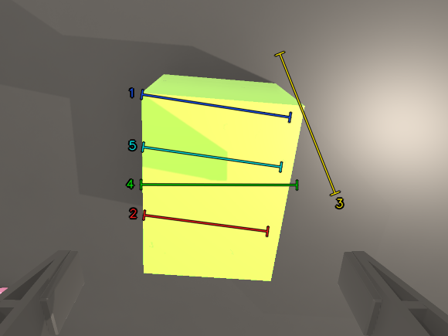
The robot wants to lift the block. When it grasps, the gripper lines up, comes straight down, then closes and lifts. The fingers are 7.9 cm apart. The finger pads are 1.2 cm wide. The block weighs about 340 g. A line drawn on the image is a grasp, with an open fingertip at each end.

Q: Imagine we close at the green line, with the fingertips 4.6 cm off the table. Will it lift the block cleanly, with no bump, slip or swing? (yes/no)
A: yes
